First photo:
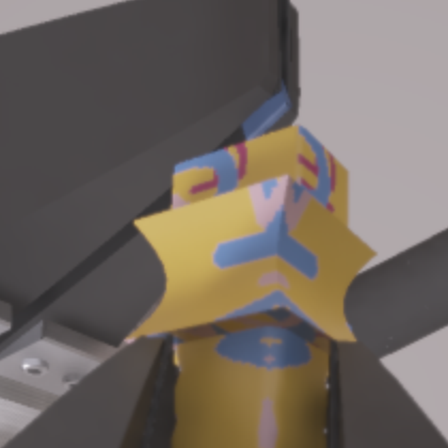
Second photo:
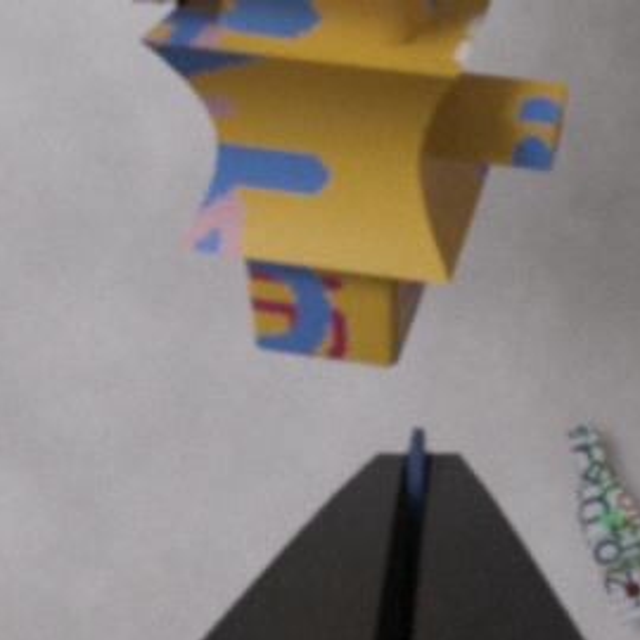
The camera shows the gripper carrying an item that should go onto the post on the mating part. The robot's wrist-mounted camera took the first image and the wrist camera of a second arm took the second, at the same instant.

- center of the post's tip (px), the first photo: (269, 124)
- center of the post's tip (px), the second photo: (416, 437)
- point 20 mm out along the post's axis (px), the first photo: (309, 241)
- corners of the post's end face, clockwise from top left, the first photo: (246, 140), (286, 103), (292, 108), (253, 145)
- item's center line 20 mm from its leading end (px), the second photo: (339, 37)
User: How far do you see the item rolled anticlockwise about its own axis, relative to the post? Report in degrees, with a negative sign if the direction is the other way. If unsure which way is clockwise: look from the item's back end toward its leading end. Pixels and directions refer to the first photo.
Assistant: -9
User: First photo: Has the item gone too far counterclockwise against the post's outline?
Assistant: No
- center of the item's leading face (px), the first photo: (262, 168)
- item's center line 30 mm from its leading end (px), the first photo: (251, 427)
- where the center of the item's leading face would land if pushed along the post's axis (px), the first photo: (241, 103)
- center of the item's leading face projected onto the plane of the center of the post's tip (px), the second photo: (357, 437)
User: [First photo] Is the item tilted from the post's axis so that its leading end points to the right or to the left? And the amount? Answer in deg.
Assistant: right, 18°
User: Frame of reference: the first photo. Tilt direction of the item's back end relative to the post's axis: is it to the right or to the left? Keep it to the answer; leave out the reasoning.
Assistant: left
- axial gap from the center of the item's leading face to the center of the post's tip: 11 mm
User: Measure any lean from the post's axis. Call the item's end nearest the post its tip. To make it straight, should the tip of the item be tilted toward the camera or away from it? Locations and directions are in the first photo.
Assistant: The tip should be tilted 14° away from the camera.
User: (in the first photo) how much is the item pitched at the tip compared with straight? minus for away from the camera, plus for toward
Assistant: +14°
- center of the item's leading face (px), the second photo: (351, 302)
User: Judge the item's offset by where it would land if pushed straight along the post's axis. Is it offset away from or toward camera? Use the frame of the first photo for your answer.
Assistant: Toward
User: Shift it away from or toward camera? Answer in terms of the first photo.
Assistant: Away
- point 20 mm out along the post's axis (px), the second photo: (410, 187)
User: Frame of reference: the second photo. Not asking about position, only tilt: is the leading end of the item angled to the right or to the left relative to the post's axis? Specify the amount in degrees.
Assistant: left, 1°
